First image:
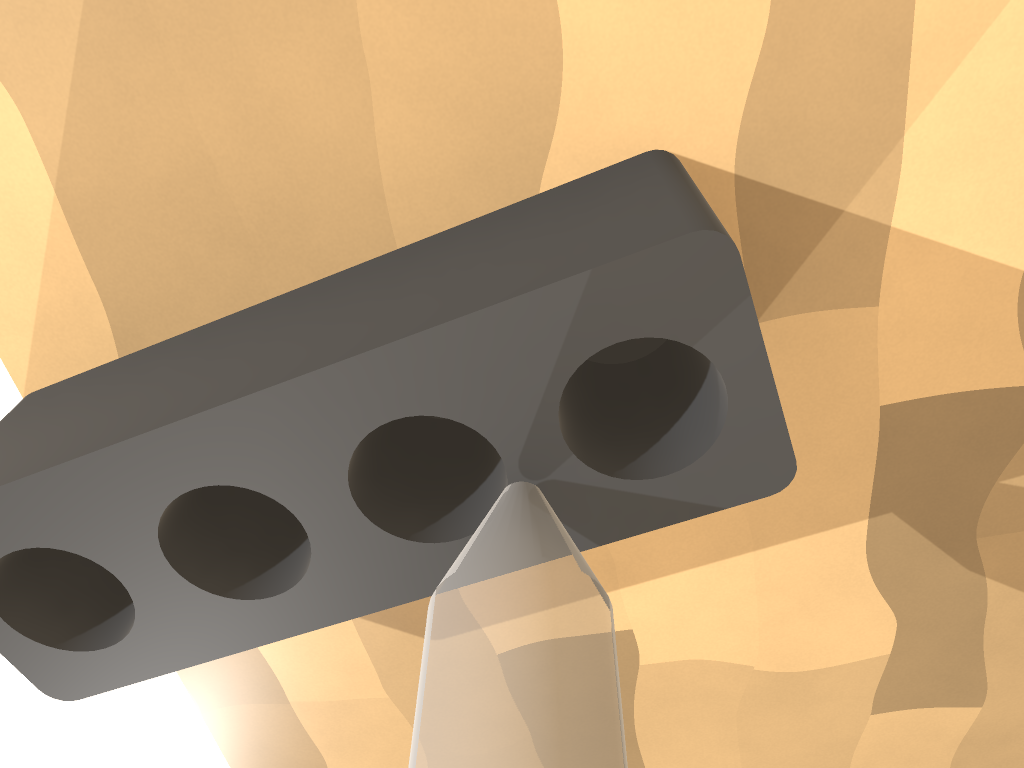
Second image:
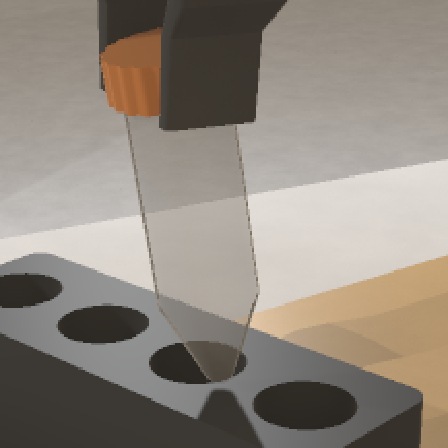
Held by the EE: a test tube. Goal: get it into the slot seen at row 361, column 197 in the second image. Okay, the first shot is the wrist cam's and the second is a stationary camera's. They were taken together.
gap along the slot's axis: 3 mm
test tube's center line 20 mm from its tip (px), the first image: [520, 590]
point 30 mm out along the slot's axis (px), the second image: [195, 264]
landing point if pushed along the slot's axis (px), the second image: [220, 385]
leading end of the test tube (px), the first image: [522, 495]
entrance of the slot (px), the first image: [427, 482]
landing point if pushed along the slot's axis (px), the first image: [522, 485]
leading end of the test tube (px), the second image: [220, 376]

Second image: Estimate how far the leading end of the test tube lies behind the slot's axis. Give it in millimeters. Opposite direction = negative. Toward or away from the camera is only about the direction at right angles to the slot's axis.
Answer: -15

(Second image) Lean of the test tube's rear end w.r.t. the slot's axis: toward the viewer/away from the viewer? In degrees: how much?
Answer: 2.4° toward

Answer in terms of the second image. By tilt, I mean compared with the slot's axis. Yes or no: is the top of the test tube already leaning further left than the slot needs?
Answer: yes

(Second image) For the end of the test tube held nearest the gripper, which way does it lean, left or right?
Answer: left

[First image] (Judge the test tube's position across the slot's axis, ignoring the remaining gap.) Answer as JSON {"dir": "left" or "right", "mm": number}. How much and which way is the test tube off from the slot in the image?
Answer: {"dir": "right", "mm": 17}

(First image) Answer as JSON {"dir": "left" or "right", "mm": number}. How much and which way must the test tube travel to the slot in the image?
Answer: {"dir": "left", "mm": 17}

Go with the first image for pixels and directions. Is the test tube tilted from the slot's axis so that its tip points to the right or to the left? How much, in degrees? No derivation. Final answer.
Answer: 0.3° right
